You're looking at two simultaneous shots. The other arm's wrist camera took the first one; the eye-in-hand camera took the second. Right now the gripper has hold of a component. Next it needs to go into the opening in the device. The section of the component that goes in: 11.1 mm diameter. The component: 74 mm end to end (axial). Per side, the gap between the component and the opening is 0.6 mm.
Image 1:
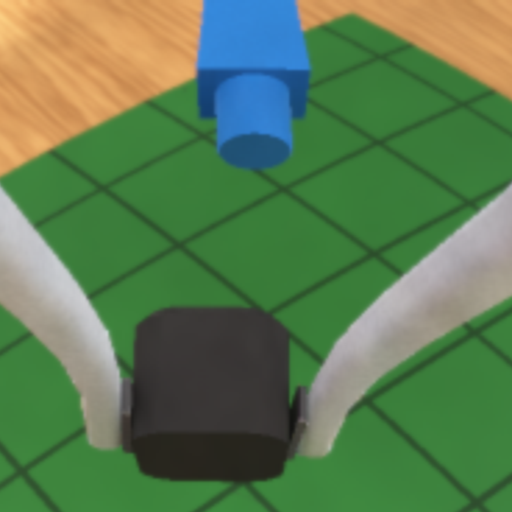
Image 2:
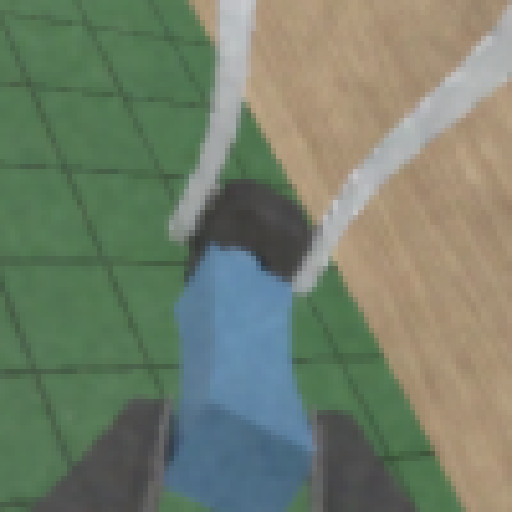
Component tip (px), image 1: (254, 151)
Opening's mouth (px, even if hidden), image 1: (211, 344)
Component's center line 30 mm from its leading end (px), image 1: (248, 6)
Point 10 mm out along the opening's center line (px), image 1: (212, 284)
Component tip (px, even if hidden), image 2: (233, 276)
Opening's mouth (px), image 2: (241, 275)
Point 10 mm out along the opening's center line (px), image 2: (241, 292)
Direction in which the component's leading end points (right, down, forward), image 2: [0.01, -0.44, 0.90]
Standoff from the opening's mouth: 29.1 mm
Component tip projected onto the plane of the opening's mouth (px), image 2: (234, 229)
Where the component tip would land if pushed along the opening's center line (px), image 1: (255, 322)
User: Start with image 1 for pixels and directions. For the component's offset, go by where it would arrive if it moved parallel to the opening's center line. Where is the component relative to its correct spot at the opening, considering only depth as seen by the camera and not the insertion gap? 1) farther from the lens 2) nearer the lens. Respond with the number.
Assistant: 2
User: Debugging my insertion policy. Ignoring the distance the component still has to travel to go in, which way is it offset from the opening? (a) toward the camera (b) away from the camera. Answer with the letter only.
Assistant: a
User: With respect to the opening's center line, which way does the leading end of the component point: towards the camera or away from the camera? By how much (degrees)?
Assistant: Away, 1°
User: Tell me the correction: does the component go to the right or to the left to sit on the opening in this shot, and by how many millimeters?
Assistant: To the left, 6.2 millimeters
